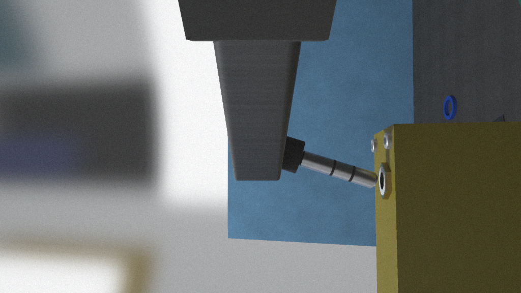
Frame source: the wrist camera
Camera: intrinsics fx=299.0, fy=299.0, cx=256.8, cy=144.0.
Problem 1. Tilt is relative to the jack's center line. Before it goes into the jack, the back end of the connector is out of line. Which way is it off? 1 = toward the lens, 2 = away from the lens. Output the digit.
1
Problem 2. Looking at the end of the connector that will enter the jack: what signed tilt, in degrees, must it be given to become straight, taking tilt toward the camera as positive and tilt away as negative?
9°
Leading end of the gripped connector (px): (375, 181)
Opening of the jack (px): (381, 180)
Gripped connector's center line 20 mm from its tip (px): (324, 165)
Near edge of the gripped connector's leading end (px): (377, 181)
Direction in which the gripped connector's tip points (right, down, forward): [0.95, 0.30, -0.07]
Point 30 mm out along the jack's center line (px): (303, 179)
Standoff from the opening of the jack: 2.8 mm
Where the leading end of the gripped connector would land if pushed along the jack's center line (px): (382, 181)
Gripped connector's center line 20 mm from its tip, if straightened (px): (321, 180)
